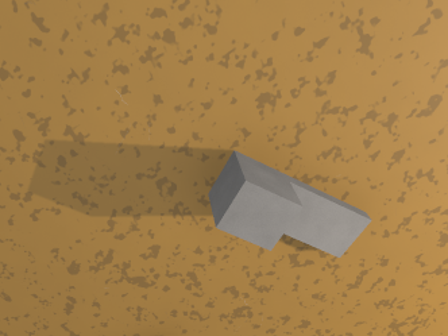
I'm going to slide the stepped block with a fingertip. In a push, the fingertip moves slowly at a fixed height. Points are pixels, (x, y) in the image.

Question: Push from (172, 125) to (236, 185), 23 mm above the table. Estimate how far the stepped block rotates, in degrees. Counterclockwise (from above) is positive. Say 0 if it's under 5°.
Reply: 0
